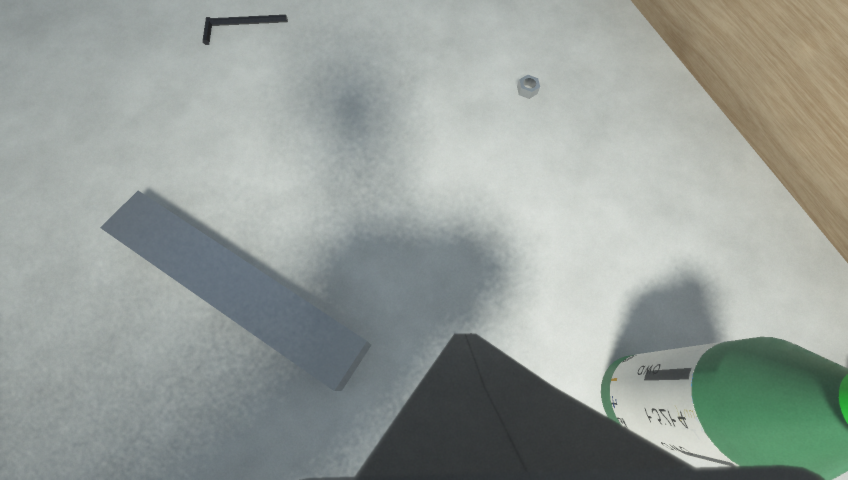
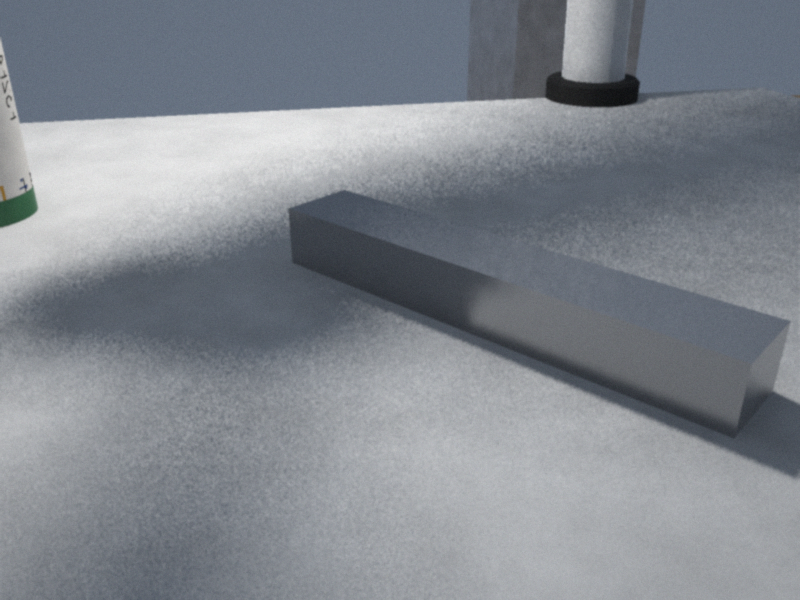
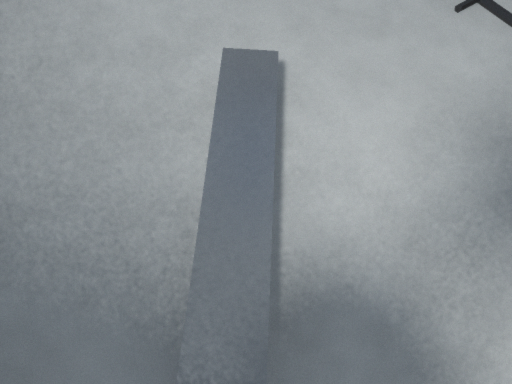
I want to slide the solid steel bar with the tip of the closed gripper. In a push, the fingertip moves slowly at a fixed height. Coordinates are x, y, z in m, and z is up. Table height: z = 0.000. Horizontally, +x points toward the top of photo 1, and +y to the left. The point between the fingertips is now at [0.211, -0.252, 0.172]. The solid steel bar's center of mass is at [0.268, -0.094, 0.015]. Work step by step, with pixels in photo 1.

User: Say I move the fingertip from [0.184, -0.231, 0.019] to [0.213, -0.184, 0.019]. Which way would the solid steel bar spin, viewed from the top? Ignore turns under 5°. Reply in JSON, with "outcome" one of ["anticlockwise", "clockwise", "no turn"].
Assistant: Center of mass: [235, 286]
Path: [410, 405] to [345, 360]
The line of the push goes through the center of mass.
That leaves almost no lever to turn it.
Answer: {"outcome": "no turn"}
